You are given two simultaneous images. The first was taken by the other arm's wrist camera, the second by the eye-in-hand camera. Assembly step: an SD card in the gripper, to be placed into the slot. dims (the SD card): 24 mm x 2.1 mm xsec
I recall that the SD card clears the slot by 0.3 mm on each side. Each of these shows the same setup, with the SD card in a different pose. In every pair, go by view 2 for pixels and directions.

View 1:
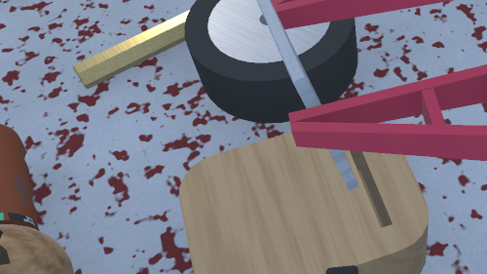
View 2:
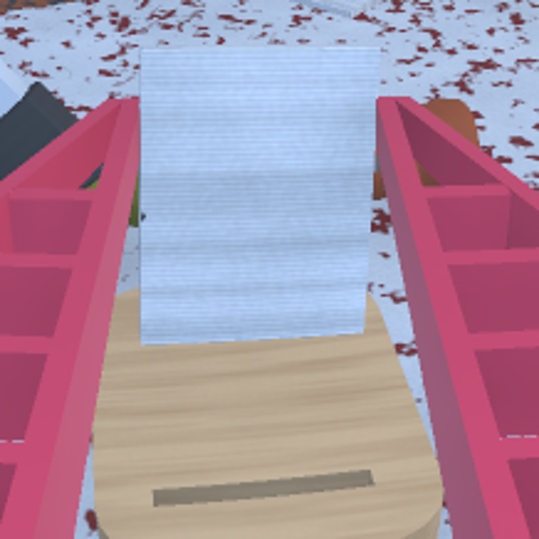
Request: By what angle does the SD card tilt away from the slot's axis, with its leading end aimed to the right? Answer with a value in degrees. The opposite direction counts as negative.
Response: -2
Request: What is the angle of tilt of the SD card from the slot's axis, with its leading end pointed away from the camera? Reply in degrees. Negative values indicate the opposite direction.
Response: -11
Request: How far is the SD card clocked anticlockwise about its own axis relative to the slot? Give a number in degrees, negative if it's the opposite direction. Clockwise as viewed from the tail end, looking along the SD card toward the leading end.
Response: +2

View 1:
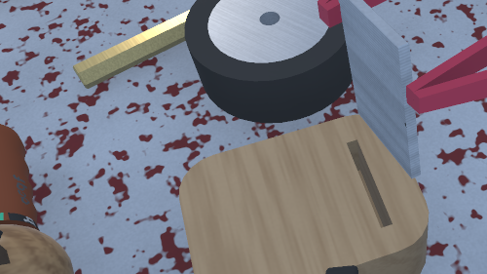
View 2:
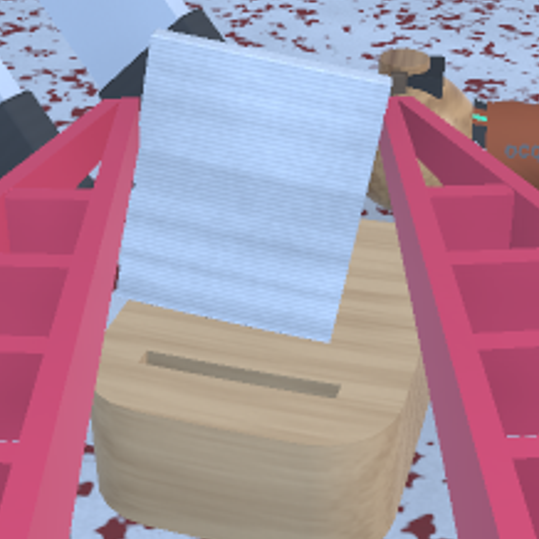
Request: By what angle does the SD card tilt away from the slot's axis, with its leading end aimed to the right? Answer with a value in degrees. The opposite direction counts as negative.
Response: -10
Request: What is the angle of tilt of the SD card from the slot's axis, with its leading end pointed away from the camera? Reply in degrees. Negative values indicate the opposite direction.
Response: +2
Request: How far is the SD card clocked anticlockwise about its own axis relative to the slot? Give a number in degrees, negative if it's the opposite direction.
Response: +9

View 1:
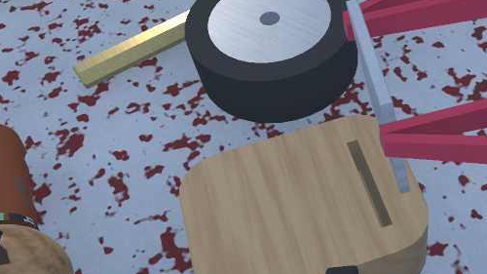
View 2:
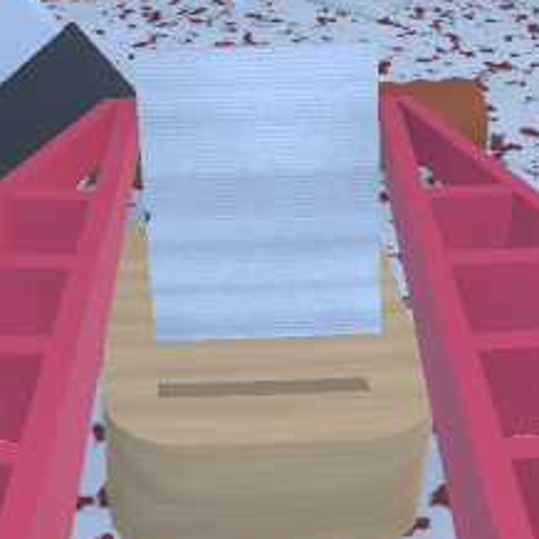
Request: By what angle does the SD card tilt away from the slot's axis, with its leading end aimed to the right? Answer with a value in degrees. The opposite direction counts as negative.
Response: +4
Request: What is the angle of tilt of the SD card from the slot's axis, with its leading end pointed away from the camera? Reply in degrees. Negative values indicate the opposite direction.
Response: -7
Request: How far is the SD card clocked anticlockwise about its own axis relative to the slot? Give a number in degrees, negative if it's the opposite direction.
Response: -5

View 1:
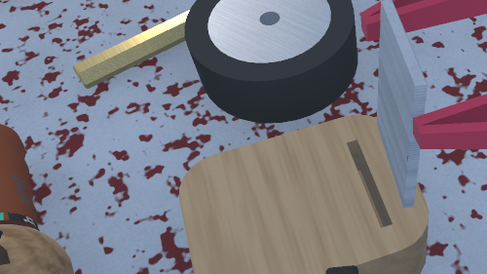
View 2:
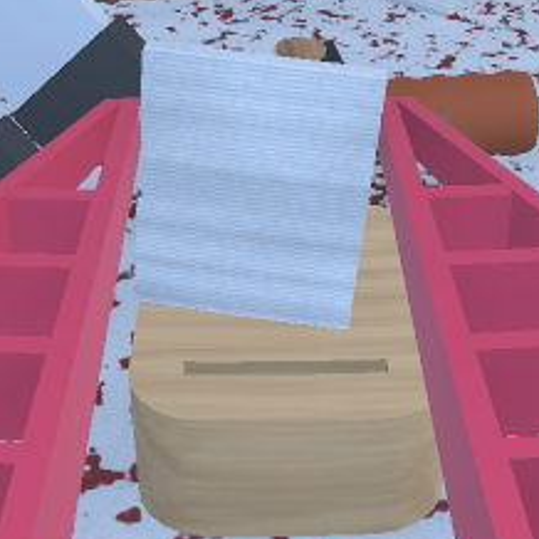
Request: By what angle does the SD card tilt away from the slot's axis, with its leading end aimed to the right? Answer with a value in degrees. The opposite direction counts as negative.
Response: -5
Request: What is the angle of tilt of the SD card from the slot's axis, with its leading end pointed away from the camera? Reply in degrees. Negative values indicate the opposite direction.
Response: +6
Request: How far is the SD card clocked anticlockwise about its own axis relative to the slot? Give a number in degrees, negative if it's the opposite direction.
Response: -7

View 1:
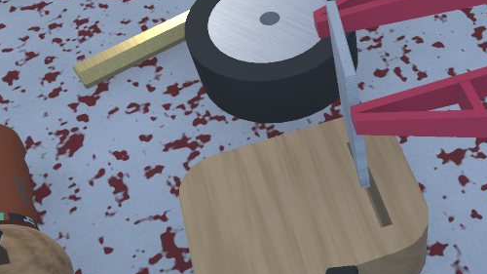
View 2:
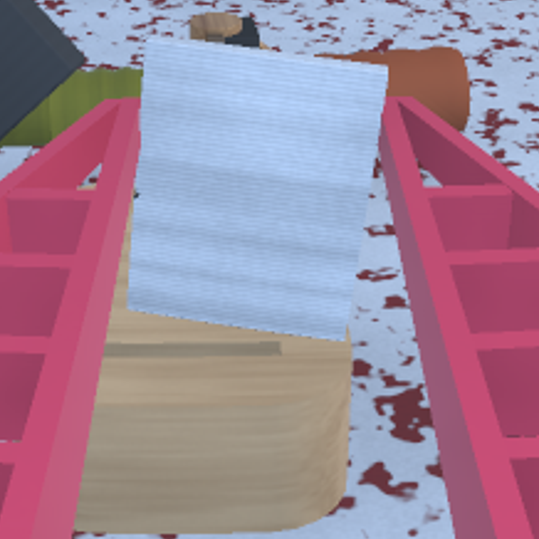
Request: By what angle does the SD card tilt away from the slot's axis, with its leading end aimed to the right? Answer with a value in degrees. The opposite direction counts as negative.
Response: -6
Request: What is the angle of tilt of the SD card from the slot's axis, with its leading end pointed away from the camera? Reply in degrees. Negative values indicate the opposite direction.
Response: +1
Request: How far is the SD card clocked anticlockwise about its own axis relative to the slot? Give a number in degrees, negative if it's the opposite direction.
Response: -7

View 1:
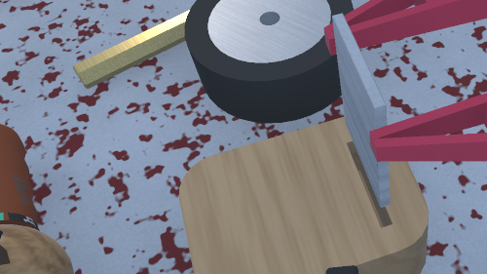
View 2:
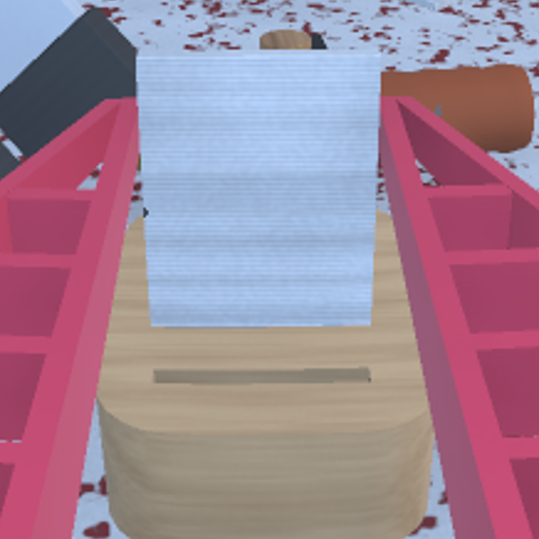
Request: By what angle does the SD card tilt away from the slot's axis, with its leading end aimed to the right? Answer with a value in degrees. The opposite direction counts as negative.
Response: 0
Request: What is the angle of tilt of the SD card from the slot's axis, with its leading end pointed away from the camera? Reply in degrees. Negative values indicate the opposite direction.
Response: 0
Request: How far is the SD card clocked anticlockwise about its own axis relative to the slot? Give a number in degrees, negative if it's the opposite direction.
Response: 0
